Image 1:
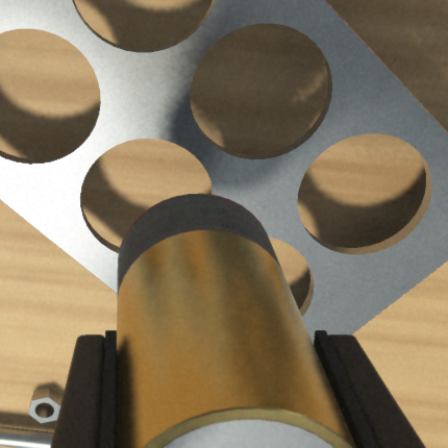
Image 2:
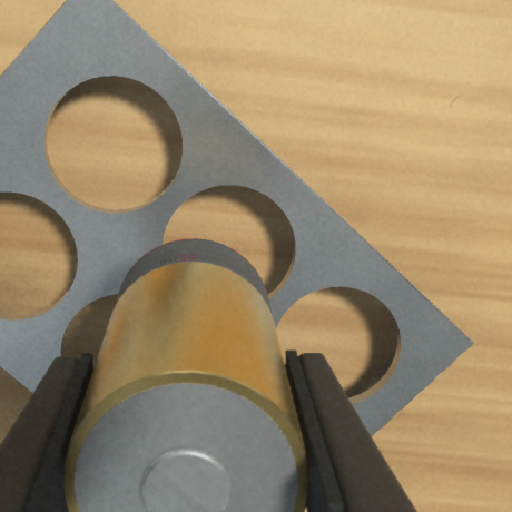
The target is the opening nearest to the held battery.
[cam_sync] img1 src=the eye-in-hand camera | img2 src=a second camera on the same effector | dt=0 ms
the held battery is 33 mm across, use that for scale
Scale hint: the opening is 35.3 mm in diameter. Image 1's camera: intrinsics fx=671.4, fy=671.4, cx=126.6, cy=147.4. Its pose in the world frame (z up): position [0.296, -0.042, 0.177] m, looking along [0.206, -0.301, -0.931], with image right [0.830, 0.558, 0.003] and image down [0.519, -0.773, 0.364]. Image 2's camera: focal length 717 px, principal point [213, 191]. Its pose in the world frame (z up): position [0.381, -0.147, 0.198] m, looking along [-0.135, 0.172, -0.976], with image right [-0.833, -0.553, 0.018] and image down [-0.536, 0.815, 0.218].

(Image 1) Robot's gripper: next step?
Shift the held battery 9 mm left and 1 mm away from the camera. Then guide it straight in.
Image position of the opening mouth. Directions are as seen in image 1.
[146, 200]
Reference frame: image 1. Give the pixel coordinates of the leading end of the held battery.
[194, 262]
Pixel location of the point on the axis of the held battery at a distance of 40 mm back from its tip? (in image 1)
[220, 394]
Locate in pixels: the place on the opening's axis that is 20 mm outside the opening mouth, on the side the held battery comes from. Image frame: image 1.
[149, 237]
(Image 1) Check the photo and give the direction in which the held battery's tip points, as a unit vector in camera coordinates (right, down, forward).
[-0.01, -0.36, 0.93]
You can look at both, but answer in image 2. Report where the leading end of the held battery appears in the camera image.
[192, 311]
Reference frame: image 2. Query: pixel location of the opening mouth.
[228, 250]
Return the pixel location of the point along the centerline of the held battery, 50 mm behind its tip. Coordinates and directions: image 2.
[188, 439]
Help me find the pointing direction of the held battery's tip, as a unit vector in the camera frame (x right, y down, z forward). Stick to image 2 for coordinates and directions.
[-0.01, -0.22, 0.98]
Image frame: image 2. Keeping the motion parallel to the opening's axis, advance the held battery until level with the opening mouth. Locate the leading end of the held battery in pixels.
[194, 260]
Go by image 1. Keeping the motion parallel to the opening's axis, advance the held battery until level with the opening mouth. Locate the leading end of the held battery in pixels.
[181, 191]
